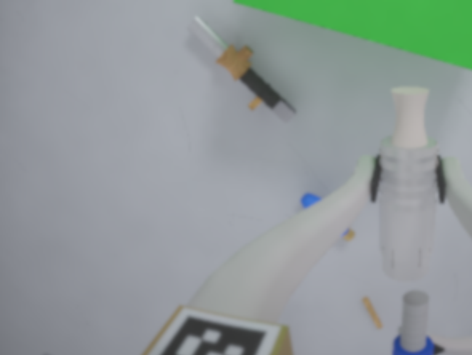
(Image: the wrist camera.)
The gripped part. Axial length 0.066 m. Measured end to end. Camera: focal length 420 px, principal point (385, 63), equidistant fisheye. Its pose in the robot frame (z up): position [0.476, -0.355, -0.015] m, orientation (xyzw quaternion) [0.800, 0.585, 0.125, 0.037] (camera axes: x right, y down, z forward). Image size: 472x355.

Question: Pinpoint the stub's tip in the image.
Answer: (415, 298)
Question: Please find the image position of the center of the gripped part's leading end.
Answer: (405, 269)
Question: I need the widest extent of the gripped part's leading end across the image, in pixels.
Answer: 46
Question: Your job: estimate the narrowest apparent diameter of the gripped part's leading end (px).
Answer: 26
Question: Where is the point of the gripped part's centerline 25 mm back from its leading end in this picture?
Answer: (407, 209)
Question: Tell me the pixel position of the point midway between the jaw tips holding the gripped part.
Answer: (408, 163)
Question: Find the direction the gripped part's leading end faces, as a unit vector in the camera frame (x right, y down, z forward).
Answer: [-0.01, 0.99, 0.13]
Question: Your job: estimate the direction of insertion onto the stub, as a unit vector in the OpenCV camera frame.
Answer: [-0.01, 0.99, 0.13]
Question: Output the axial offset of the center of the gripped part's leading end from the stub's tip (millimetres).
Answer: 10.4
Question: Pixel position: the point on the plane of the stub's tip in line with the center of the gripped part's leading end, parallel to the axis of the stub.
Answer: (404, 290)
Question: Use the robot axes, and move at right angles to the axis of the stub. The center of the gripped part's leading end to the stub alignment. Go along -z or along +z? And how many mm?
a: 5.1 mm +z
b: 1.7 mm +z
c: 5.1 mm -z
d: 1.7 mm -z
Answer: a
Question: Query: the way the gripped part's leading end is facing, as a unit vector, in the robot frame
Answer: [0.95, -0.31, 0.08]
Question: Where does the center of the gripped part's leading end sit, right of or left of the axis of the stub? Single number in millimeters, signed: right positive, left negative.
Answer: -4.2
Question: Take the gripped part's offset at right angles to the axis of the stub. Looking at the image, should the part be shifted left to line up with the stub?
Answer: No
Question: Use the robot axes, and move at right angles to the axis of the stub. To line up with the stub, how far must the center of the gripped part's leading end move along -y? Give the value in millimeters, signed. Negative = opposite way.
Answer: -3.1
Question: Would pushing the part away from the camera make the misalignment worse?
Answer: Yes
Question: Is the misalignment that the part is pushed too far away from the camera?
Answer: Yes
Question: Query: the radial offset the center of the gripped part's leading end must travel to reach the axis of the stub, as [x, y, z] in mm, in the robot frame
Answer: [0.6, 3.1, 5.1]
